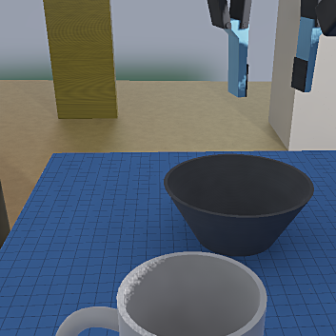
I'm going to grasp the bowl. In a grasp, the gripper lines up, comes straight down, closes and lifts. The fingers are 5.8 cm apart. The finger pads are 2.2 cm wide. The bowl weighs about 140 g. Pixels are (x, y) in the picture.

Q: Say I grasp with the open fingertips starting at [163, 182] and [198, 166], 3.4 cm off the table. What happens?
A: The fingers miss it, and close on air.
